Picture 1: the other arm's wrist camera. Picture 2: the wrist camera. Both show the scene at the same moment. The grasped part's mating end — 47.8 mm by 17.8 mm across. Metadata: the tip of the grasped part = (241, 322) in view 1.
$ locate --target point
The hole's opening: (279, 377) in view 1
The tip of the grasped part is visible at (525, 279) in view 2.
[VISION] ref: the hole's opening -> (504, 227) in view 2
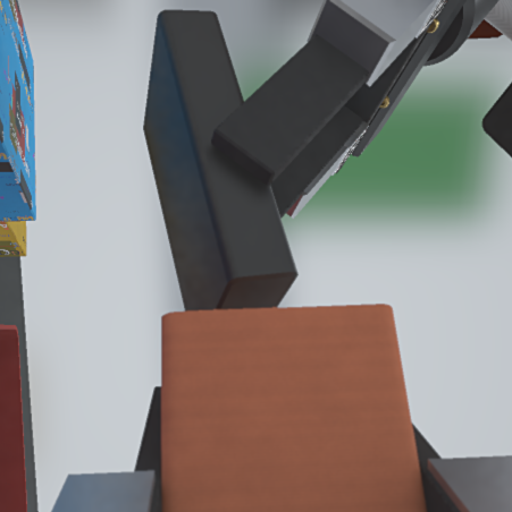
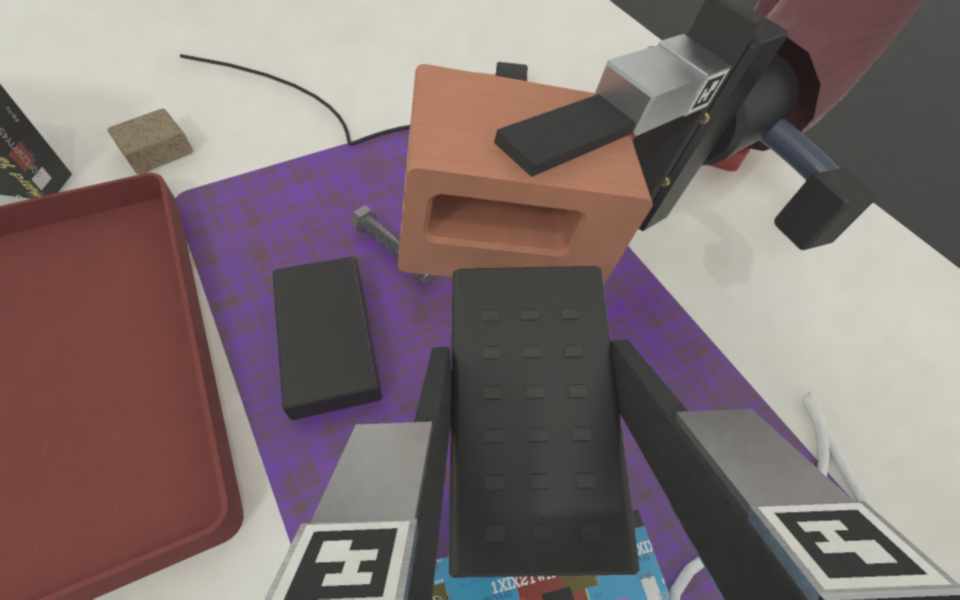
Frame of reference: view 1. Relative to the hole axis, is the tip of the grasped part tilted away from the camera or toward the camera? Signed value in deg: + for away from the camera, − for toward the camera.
2

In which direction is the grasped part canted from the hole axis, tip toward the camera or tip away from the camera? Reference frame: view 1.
away

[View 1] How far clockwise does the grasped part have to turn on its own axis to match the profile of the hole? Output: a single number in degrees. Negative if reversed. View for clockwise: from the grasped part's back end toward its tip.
12

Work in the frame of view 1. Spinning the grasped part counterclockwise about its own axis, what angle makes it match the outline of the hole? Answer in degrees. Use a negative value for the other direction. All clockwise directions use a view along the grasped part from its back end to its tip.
-12

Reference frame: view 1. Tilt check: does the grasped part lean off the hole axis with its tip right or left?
right

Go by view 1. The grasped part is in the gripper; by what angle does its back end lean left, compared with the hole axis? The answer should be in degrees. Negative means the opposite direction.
11

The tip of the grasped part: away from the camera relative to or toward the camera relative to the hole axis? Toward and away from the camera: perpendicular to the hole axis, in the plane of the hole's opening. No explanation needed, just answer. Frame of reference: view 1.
toward

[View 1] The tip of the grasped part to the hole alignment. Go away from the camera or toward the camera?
away

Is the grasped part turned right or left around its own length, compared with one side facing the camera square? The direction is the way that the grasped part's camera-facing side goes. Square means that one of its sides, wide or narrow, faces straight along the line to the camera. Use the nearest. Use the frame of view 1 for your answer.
right
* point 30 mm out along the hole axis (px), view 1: (270, 279)
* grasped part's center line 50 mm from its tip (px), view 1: (201, 170)
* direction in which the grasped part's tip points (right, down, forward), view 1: [0.23, 0.91, -0.35]
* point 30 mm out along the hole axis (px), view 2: (510, 300)
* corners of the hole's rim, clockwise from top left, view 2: (433, 196), (584, 215), (565, 254), (426, 238)
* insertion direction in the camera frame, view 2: [-0.04, -0.81, 0.59]
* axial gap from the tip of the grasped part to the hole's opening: 13.0 mm
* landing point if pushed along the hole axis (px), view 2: (522, 249)
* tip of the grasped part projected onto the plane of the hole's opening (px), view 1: (244, 368)

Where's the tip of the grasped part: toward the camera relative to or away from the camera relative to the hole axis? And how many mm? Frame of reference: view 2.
away, 11.9 mm

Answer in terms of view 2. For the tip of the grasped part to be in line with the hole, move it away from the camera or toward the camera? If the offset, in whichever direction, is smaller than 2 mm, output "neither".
toward

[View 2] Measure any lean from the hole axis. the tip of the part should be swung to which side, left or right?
left

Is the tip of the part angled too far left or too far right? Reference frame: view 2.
Too far right
